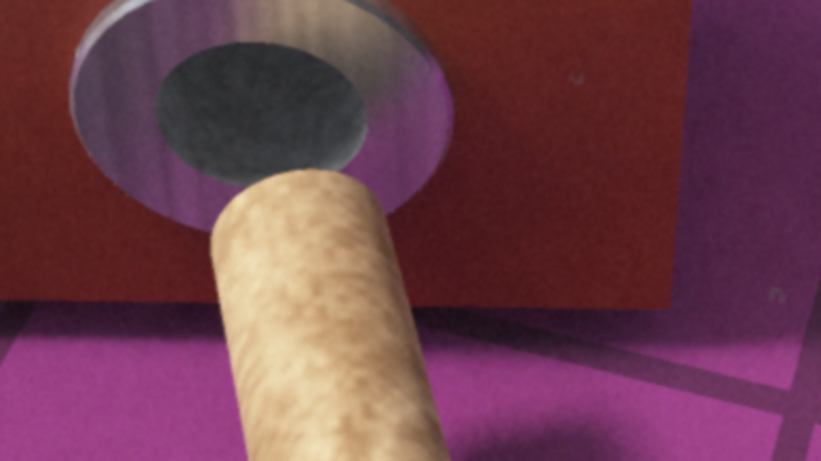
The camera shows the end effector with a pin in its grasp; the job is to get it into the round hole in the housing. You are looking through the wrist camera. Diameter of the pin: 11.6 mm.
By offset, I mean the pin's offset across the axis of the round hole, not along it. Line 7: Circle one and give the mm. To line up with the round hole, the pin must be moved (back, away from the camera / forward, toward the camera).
Forward, toward the camera, 3 mm

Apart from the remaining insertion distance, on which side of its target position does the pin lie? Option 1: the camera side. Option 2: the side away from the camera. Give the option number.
2

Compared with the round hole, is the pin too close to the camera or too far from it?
Too far

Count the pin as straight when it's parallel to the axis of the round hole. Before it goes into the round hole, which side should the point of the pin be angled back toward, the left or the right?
It should be angled back toward the right.

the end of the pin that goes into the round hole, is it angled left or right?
left

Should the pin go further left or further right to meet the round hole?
left

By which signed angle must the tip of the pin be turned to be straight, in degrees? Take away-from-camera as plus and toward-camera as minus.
-7°

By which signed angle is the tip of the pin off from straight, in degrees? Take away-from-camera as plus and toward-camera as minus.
+7°

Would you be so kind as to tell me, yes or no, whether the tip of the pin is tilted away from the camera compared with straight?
Yes
